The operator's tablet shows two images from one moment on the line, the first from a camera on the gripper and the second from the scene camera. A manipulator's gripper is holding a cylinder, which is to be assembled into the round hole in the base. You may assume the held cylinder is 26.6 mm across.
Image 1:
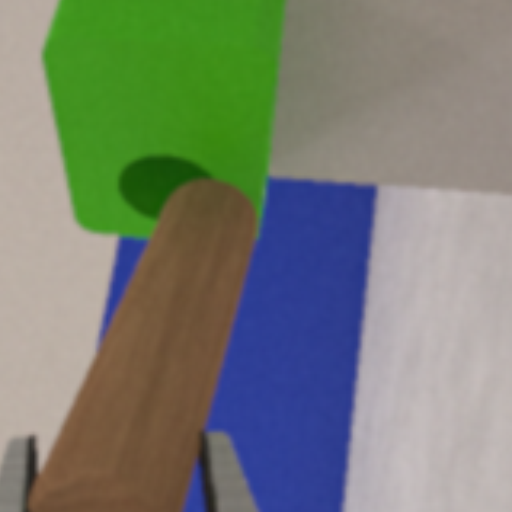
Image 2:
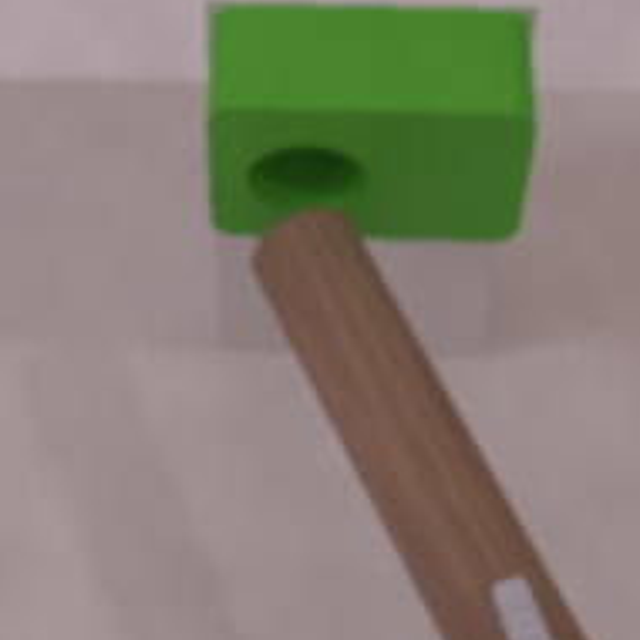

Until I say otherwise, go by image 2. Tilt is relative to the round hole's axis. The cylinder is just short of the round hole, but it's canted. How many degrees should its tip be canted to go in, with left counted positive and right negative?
-26°
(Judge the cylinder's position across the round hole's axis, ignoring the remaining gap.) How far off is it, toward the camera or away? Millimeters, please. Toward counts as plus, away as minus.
-13 mm
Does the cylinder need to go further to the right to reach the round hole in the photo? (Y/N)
Y
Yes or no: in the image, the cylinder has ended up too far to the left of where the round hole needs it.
Yes
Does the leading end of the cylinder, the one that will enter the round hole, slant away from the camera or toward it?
away
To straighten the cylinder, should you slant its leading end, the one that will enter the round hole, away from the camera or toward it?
toward
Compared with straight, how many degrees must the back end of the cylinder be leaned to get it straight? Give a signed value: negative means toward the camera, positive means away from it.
+2°
